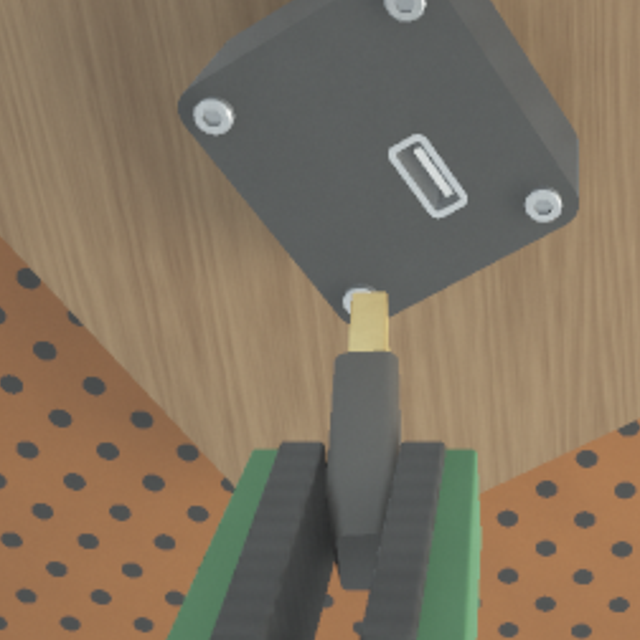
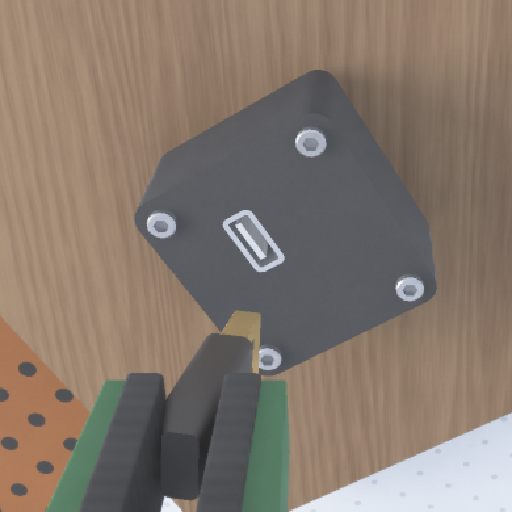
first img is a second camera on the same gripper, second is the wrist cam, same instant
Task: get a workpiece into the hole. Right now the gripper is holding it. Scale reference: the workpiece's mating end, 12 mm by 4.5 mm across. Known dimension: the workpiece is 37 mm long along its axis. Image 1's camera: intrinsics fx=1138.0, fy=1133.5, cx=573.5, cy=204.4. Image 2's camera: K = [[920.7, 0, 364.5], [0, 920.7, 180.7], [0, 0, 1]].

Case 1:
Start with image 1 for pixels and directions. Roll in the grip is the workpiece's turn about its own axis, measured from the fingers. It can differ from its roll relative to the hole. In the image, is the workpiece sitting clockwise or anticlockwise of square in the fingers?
clockwise
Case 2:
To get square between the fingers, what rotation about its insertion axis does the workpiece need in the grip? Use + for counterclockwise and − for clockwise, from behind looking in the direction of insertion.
4°
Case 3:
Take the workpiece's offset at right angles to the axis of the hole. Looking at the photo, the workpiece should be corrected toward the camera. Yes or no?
Yes
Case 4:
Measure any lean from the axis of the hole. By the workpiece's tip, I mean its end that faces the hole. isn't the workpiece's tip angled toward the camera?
yes
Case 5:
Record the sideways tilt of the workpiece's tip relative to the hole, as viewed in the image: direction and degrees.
Left, 10°
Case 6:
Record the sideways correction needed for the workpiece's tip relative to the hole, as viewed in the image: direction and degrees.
Right, 10°
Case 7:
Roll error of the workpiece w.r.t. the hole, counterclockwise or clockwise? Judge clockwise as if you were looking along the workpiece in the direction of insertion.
Clockwise
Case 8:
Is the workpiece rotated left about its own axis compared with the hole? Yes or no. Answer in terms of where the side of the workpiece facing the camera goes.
No
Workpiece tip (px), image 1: (371, 324)
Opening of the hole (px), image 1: (428, 176)
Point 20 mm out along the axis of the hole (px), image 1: (412, 235)
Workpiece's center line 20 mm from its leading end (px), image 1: (367, 441)
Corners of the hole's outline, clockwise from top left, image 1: (394, 153), (419, 139), (461, 199), (437, 212)
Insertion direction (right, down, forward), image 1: [0.00, -0.45, 0.89]
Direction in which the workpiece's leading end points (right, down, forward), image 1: [-0.12, -0.61, 0.79]
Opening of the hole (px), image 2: (253, 241)
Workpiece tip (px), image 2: (246, 343)
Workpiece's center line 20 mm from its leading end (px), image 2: (214, 402)
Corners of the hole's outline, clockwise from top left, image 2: (227, 224), (246, 214), (279, 258), (260, 268)
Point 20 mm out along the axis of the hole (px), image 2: (242, 294)
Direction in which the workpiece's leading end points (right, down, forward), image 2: [0.12, -0.27, 0.96]
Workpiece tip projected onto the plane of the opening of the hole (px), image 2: (268, 228)
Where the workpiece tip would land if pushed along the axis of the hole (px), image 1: (409, 193)
